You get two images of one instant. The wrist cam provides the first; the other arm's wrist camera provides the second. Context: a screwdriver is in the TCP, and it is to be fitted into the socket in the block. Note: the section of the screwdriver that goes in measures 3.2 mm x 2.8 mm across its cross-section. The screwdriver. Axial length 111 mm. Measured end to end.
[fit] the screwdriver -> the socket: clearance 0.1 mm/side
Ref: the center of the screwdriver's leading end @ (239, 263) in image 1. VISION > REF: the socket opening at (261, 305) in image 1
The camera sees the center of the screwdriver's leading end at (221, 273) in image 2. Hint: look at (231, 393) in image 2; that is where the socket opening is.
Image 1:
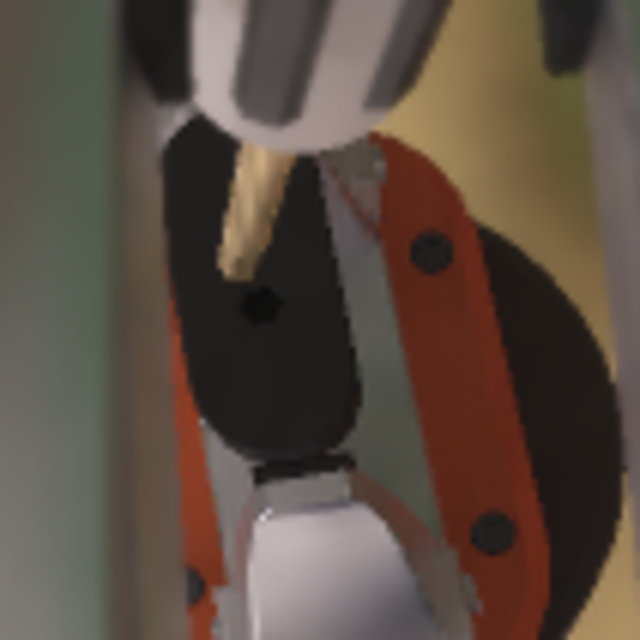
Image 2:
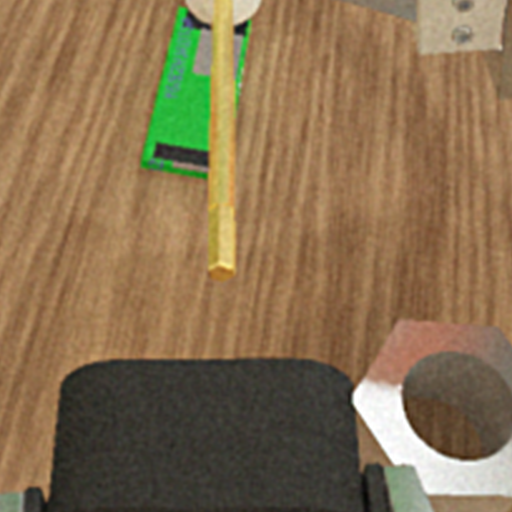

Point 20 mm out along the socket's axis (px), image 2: (231, 243)
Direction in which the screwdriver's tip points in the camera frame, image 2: [-0.01, 0.72, -0.70]
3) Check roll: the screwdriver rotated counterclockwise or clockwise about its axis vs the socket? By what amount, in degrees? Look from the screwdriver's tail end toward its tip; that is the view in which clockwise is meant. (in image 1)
Can't tell exactly from this view: probably between 20° clockwise and 15° counterclockwise. I'd look again from closer, or from another side.
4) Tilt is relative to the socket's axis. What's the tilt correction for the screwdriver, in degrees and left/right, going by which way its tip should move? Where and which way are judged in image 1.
6° right
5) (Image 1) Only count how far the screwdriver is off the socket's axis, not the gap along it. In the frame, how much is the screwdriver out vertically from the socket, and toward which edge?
1.0 mm, toward the top edge
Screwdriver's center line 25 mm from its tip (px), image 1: (256, 194)
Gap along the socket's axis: 15.1 mm
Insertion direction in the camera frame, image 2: [-0.01, 0.79, -0.61]
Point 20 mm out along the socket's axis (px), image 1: (245, 265)
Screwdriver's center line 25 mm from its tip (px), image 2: (222, 136)
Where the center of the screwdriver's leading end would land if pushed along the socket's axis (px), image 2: (220, 390)
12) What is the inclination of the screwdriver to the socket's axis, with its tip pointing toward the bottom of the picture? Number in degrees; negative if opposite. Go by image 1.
1
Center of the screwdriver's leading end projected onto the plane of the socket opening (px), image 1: (251, 293)
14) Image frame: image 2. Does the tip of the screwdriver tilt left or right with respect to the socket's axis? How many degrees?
0°
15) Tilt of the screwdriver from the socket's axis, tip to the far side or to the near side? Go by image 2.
Near side
